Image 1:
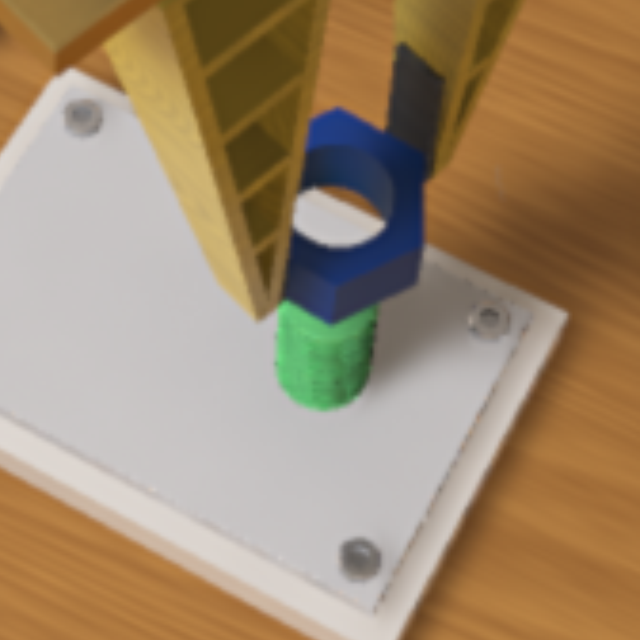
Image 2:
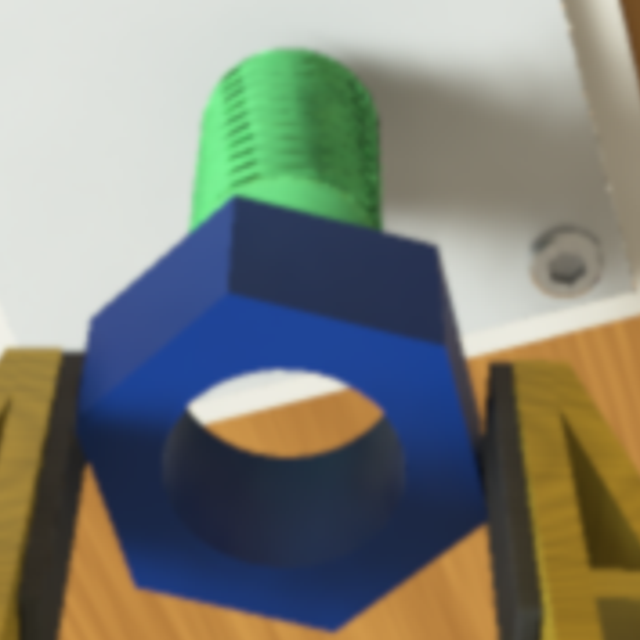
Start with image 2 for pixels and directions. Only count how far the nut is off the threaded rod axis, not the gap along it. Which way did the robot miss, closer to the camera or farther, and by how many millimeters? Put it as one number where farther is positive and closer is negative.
-1.1 mm
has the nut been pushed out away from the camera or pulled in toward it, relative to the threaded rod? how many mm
pulled in toward the camera, 1.1 mm
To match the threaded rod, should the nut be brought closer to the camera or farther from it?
Farther
